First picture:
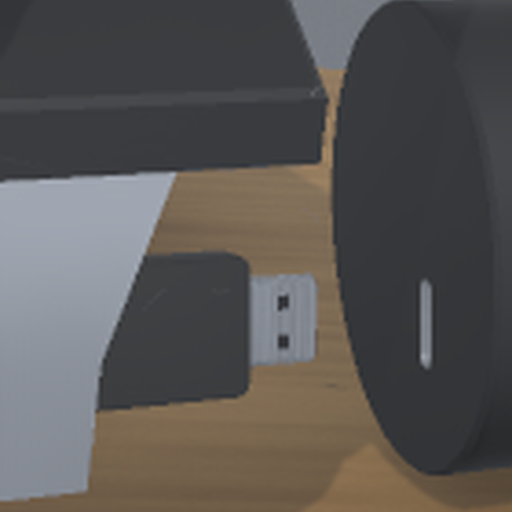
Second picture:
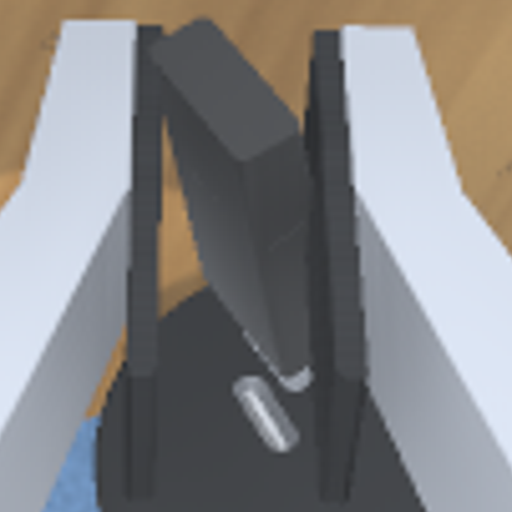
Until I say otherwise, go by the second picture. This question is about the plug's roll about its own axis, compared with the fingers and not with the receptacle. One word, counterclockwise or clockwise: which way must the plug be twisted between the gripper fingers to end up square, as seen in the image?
clockwise
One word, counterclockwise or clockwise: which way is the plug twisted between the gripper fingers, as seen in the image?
counterclockwise
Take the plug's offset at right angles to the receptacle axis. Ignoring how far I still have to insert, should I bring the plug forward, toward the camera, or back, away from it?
I should bring it back.
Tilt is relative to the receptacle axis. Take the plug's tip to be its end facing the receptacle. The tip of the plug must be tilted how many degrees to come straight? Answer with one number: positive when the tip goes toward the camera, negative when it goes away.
+7°
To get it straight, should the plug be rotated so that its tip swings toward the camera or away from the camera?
Toward the camera
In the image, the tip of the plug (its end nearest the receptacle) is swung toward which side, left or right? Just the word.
right
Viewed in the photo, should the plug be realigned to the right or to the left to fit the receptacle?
Left
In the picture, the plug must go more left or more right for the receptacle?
More left
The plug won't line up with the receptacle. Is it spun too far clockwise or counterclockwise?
It's spun 5° too far counterclockwise.
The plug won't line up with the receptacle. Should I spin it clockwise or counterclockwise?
Spin it 5° clockwise.
